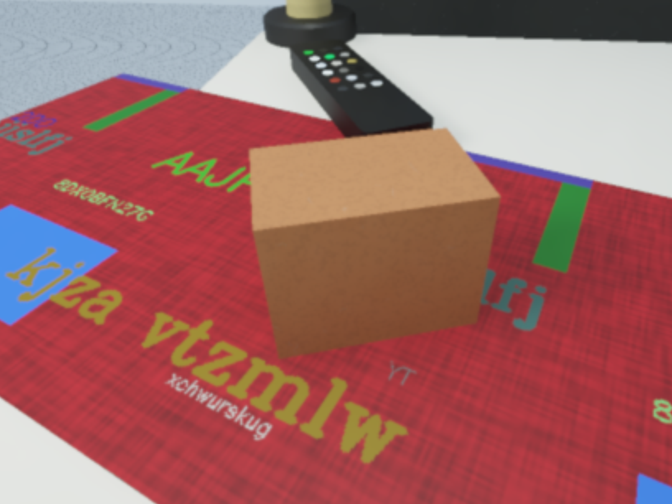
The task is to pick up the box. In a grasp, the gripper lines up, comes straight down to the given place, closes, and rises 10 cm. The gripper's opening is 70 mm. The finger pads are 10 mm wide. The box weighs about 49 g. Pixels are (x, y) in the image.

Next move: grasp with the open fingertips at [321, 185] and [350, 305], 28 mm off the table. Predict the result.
It's held firmly, and lifts cleanly.
